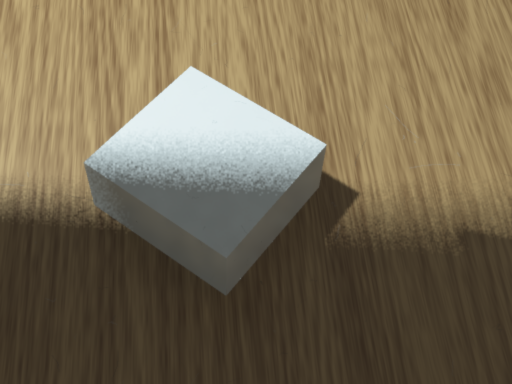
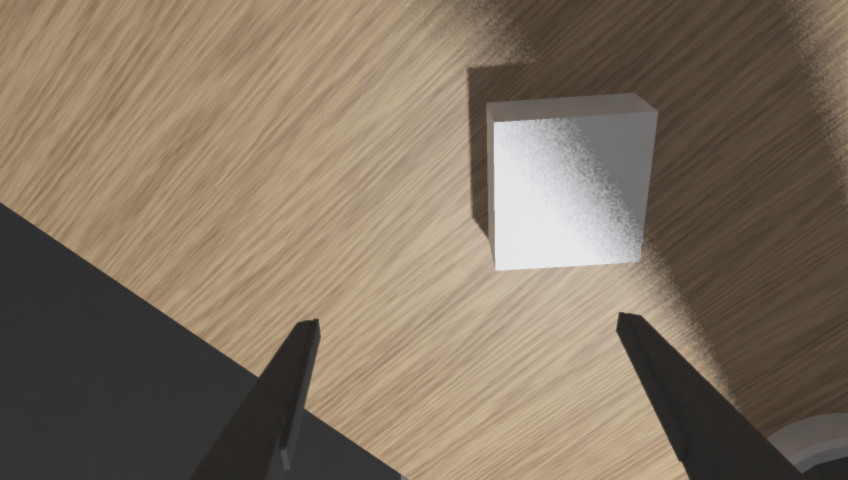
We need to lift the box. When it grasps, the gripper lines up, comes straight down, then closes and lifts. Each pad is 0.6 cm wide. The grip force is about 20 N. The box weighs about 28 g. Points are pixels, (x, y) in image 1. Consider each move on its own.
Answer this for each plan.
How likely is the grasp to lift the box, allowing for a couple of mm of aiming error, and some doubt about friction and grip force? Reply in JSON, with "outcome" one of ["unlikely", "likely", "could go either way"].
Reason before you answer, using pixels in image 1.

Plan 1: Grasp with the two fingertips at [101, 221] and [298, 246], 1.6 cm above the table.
Way in: clear.
The fingers overlap it by 1.2 cm from their tips.
They meet a corner or a slope.
That's too steep for friction to hold.
Answer: {"outcome": "unlikely"}

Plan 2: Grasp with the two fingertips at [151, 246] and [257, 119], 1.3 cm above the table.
Way in: clear.
The fingers overlap it by 1.5 cm from their tips.
Width at the pads: 6.1 cm
Once gripped, the pads press on it about 5° from head-on.
Weight: about 28 g
Center of mass: [207, 175], 0.1 cm horizontally from the middle of where it's gripped
The pads can hold that.
Answer: {"outcome": "likely"}

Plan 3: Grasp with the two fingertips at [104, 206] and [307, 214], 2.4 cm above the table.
Way in: clear.
The fingers overlap it by 0.4 cm from their tips.
They meet a corner or a slope.
That's too steep for friction to hold.
Answer: {"outcome": "unlikely"}

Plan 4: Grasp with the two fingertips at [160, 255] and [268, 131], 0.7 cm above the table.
Way in: clear.
The fingers overlap it by 2.0 cm from their tips.
Width at the pads: 6.1 cm
Once gripped, the pads press on it head-on.
Weight: about 28 g
Center of mass: [207, 175], 0.5 cm horizontally from the middle of where it's gripped
The pads can hold that.
Answer: {"outcome": "likely"}

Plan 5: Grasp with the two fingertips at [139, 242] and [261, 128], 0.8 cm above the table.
Way in: clear.
The fingers overlap it by 2.0 cm from their tips.
Width at the pads: 6.1 cm
Once gripped, the pads press on it head-on.
Weight: about 28 g
Center of mass: [207, 175], 0.2 cm horizontally from the middle of where it's gripped
The pads can hold that.
Answer: {"outcome": "likely"}

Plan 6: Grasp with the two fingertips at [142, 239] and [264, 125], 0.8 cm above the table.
Way in: clear.
The fingers overlap it by 1.9 cm from their tips.
Width at the pads: 6.1 cm
Once gripped, the pads press on it head-on.
Weight: about 28 g
Center of mass: [207, 175], 0.2 cm horizontally from the middle of where it's gripped
The pads can hold that.
Answer: {"outcome": "likely"}
